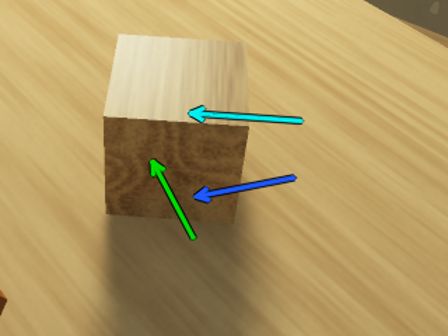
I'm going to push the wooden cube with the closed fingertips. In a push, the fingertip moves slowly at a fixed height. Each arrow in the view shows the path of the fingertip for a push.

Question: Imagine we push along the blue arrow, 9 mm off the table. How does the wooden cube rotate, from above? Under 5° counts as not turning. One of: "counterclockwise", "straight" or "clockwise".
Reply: clockwise
